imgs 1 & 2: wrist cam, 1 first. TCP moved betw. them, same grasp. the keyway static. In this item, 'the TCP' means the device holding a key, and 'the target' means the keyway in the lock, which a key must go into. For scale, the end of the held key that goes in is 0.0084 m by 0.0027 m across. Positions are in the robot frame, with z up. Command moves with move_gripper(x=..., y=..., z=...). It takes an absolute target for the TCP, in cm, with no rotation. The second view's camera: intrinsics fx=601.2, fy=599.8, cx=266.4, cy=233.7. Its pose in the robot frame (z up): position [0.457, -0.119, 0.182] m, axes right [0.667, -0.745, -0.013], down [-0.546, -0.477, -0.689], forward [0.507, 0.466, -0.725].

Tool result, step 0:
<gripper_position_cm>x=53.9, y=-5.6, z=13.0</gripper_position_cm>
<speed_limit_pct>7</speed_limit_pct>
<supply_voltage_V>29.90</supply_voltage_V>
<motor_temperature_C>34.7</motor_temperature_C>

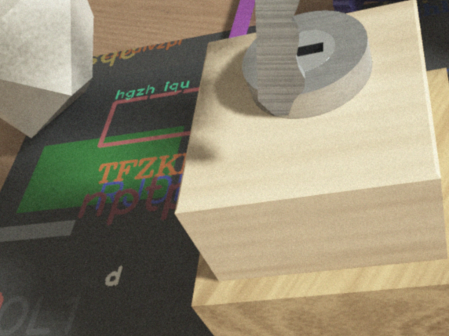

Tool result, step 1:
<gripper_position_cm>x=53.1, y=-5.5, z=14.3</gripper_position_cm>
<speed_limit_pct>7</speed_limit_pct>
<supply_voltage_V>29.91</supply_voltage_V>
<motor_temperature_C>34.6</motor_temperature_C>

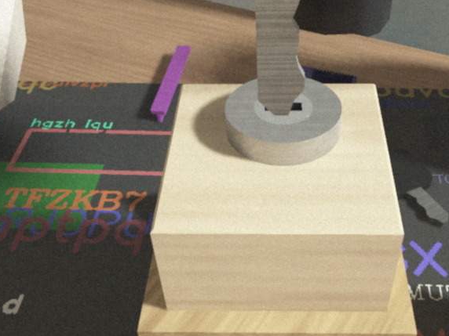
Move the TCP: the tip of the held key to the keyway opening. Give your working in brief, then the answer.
Now at x=53.1, y=-5.5, z=14.3
Move by x=2.4, y=2.0, z=-2.0
x: 53.1 + 2.4 = 55.5
y: -5.5 + 2.0 = -3.5
z: 14.3 - 2.0 = 12.3
Final answer: move_gripper(x=55.5, y=-3.5, z=12.3)
